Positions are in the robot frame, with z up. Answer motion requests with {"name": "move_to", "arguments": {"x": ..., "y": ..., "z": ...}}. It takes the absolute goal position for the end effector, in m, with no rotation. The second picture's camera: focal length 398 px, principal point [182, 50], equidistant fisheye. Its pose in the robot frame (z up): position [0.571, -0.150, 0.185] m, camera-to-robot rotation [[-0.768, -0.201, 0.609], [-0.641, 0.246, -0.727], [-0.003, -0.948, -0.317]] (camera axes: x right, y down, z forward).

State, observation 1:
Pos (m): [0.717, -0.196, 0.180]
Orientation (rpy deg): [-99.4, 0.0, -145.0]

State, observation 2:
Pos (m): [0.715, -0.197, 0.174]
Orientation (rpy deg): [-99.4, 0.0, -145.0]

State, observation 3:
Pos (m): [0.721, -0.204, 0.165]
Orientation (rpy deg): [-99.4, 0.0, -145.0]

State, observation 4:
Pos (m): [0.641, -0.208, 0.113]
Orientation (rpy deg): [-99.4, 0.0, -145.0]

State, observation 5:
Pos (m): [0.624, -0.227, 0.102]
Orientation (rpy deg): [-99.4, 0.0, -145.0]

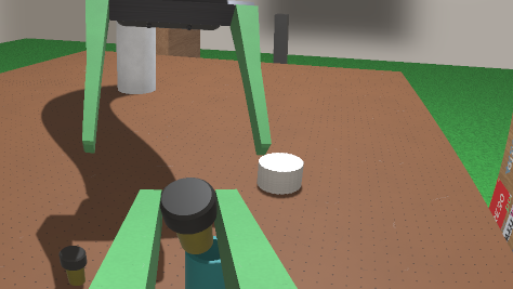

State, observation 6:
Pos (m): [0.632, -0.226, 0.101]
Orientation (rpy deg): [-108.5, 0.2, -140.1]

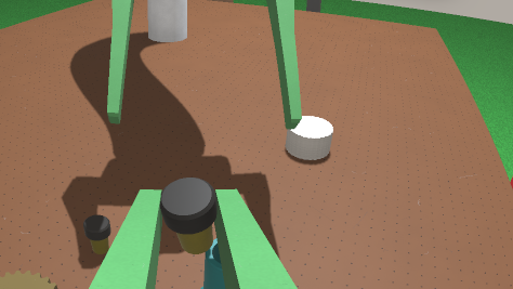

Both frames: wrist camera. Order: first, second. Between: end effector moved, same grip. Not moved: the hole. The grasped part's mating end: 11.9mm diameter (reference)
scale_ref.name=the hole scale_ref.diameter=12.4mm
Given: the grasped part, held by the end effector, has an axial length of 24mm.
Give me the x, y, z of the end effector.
[0.632, -0.226, 0.101]
